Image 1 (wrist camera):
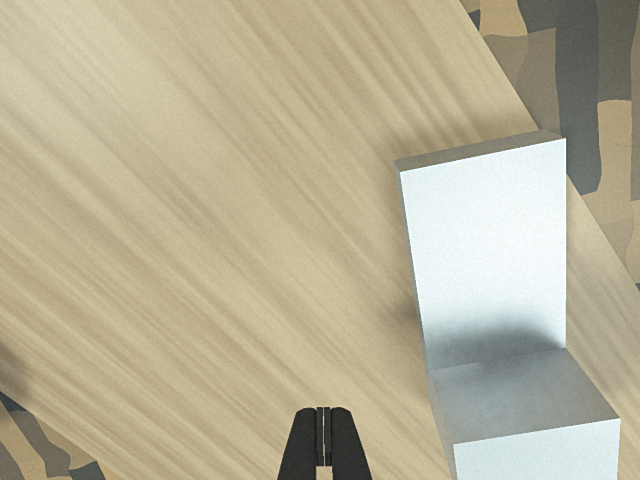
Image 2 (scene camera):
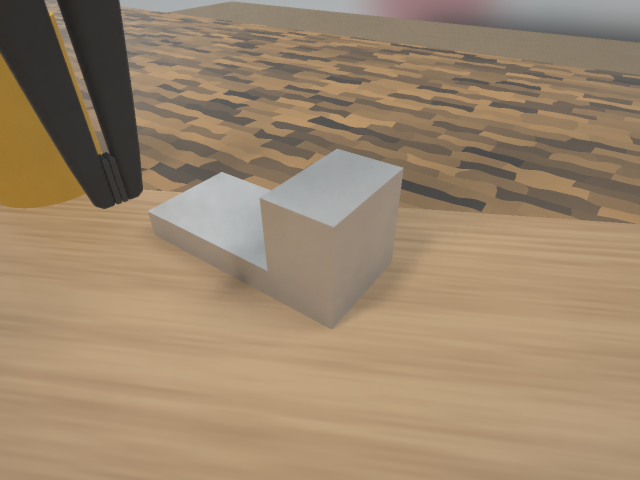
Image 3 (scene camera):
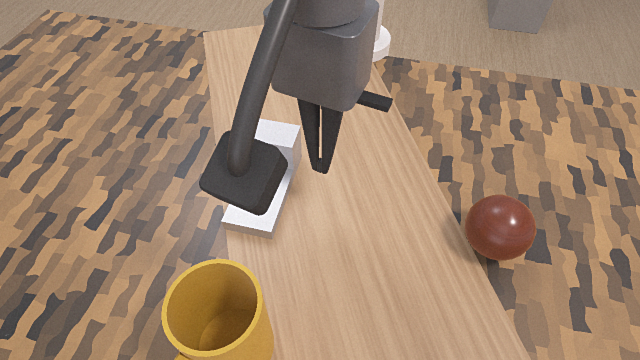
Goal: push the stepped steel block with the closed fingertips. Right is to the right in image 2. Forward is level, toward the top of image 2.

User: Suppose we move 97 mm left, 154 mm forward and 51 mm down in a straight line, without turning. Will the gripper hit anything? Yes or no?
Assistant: Yes
